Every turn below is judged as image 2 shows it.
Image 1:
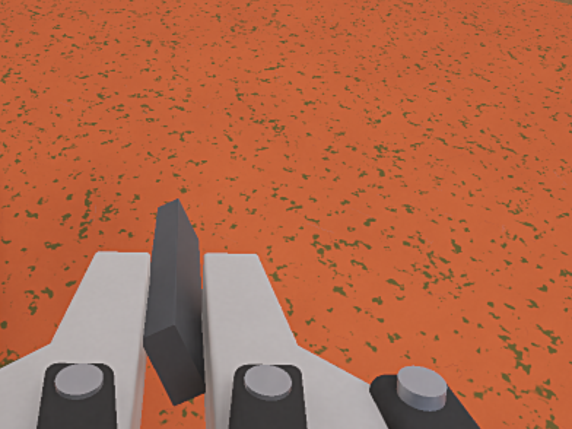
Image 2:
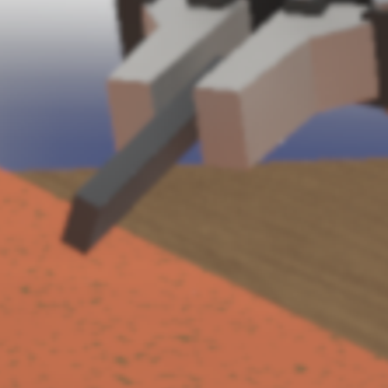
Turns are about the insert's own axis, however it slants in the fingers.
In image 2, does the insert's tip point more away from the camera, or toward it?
Toward
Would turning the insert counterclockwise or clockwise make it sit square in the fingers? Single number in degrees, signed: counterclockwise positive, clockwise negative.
26.1
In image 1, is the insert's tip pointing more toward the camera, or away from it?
Away
